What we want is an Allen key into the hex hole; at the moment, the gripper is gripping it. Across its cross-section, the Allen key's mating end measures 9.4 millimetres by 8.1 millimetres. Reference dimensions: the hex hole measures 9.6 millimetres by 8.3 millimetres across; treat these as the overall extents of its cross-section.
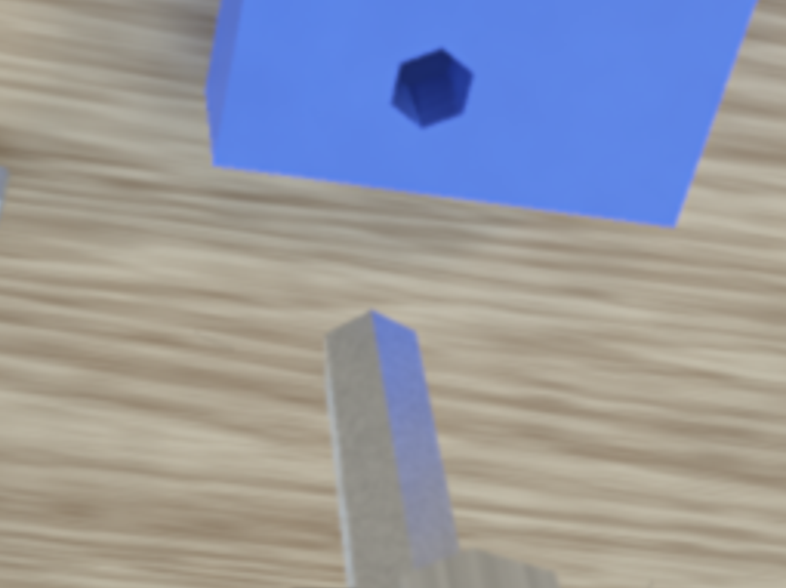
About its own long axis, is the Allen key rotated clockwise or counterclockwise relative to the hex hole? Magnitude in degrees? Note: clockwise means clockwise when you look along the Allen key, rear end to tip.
11° counterclockwise
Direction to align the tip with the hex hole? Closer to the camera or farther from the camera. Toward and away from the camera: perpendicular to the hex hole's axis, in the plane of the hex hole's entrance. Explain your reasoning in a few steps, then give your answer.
Tip at [369, 352], hex hole at [432, 88]
Gap along the axis ≈ 44.7 mm
Pushed straight in, it lands at [322, 136]
Its miss has a component of 13.4 px farther from the camera
Scale that way ≈ 8.31 px/mm
Offset = 13.4 / 8.31 = 1.6 mm
So: closer
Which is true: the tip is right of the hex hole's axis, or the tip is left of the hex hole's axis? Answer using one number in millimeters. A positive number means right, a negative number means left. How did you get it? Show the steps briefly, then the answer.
Tip at [369, 352], hex hole at [432, 88]
Gap along the axis ≈ 44.7 mm
Pushed straight in, it lands at [322, 136]
Its miss has a component of 118.7 px left
Scale that way ≈ 9.18 px/mm
Offset = 118.7 / 9.18 = 12.9 mm
So: -12.9
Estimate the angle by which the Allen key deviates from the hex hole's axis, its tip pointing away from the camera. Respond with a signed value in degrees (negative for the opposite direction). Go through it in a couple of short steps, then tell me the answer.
Tip at [369, 352]
30 mm back along its center line: [399, 544]
If it were straight, that would be at [414, 559]
The difference has a component of 18.2 px closer to the camera
At about 10.0 px/mm, that's 18.2 / 10.0 = 1.8 mm
Its rear end leans asin(1.8 / 30) = 3° that way, so its tip points farther from the camera
So: 3
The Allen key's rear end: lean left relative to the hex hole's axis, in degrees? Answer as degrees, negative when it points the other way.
2
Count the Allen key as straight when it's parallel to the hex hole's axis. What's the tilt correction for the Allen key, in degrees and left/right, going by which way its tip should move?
2° left
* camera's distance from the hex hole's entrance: 20.2 cm
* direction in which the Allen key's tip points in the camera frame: [-0.01, -0.56, 0.83]
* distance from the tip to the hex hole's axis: 13.0 mm
